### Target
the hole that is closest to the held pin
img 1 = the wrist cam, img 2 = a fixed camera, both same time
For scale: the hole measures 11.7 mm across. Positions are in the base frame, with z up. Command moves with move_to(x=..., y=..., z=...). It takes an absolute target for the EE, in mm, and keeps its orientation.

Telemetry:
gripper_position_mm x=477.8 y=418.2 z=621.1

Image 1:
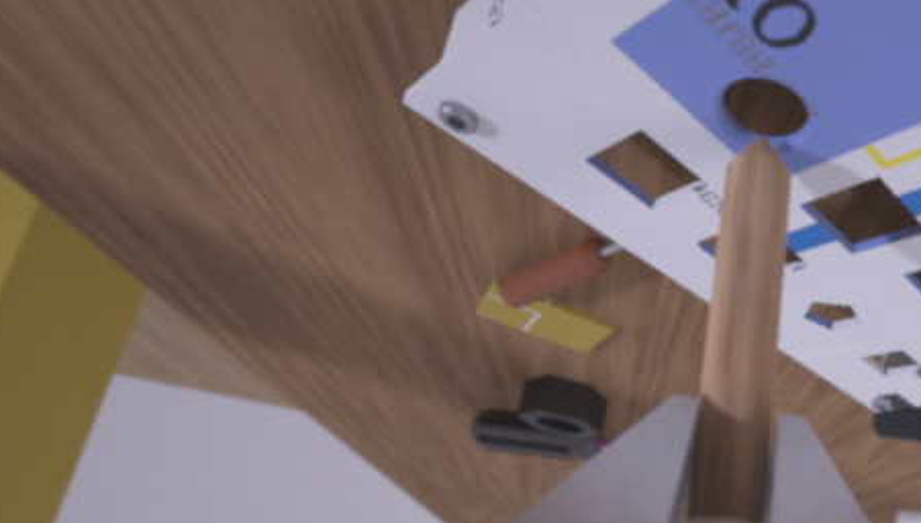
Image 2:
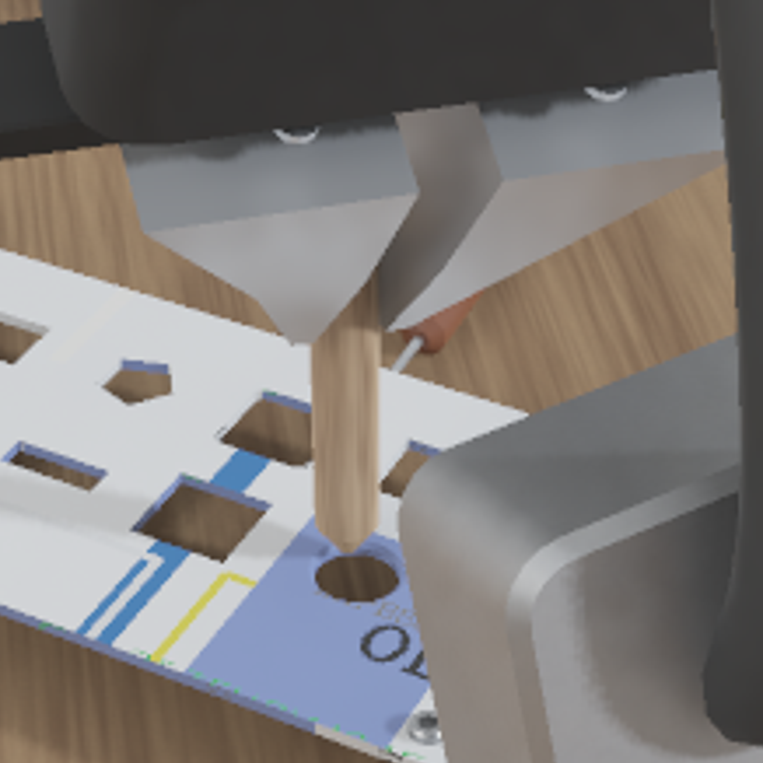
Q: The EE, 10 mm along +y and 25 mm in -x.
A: move_to(x=452.8, y=428.2, z=621.1)
